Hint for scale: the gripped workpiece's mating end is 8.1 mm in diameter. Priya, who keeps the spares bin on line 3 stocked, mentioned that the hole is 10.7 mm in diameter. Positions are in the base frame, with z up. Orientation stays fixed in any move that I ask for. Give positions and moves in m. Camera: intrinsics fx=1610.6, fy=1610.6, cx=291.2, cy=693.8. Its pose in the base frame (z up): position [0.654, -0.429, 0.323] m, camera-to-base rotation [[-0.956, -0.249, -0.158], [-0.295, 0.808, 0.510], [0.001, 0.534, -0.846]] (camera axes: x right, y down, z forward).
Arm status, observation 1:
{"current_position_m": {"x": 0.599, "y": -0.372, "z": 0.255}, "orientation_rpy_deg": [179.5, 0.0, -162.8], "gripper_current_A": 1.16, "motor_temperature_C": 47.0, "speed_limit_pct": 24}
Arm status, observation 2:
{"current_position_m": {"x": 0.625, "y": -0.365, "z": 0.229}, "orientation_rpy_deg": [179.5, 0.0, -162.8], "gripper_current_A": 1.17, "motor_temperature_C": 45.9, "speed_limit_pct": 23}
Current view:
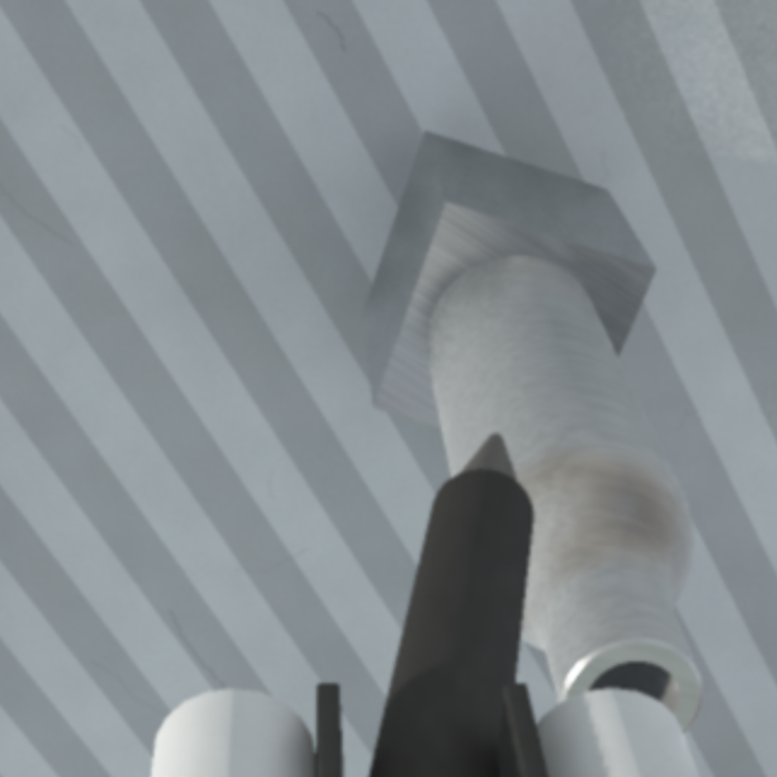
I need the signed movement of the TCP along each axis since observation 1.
{"x": 0.026, "y": 0.007, "z": -0.026}
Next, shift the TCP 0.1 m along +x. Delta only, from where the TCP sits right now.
{"x": 0.100, "y": 0.000, "z": 0.000}
